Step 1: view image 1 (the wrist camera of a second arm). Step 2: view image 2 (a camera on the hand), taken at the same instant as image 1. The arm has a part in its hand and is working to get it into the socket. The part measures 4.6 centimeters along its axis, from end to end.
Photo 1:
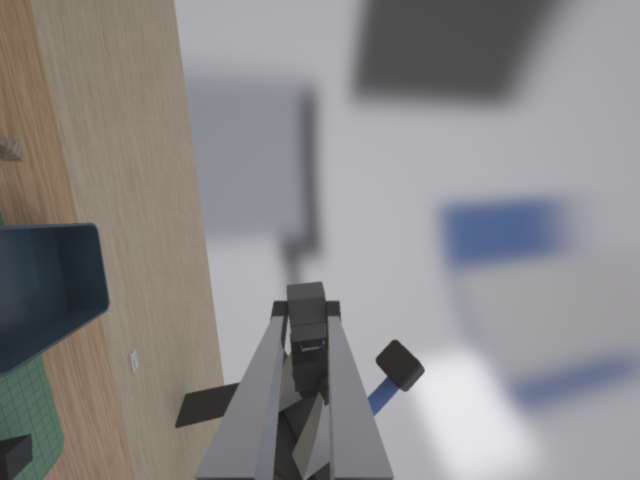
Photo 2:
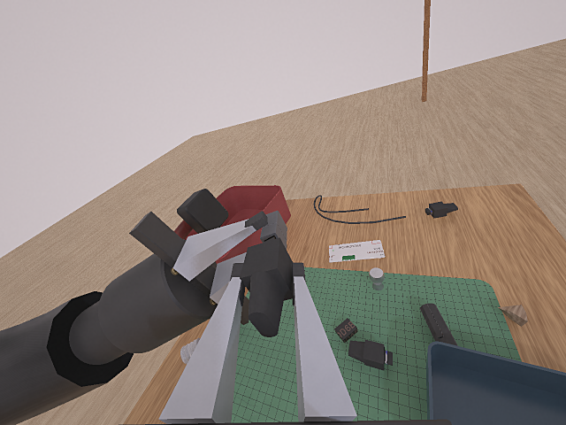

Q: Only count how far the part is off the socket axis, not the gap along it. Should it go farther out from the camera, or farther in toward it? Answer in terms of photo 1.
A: Farther in toward the camera, 1 mm.

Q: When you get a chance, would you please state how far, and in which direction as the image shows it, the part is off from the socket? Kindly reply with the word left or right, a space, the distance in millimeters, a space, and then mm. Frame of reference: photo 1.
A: right 1 mm

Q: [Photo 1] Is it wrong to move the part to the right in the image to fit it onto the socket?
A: Yes

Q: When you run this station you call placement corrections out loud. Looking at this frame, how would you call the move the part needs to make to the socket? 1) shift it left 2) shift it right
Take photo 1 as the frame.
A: 1
